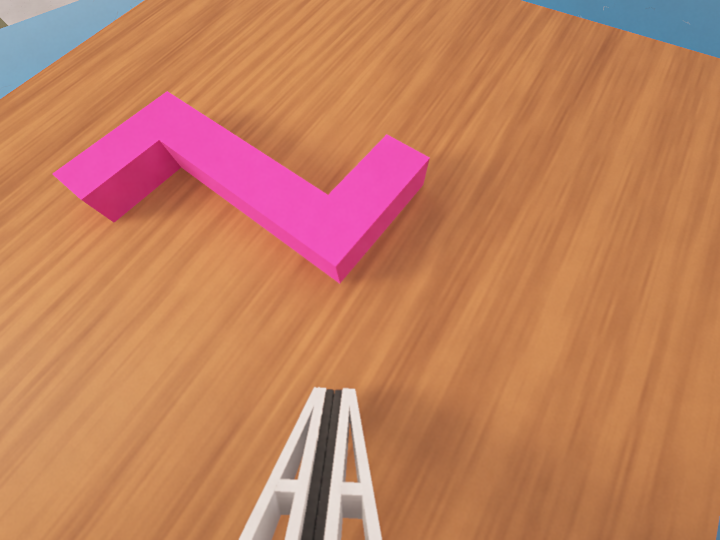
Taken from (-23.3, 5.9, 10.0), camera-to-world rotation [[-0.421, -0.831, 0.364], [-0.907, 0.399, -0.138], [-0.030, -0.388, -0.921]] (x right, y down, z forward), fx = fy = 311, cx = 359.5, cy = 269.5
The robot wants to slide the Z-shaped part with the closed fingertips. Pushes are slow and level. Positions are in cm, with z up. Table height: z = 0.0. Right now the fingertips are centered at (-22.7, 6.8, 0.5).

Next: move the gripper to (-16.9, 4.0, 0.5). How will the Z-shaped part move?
It slides, and turns counterclockwise by about 15° (seen from above).
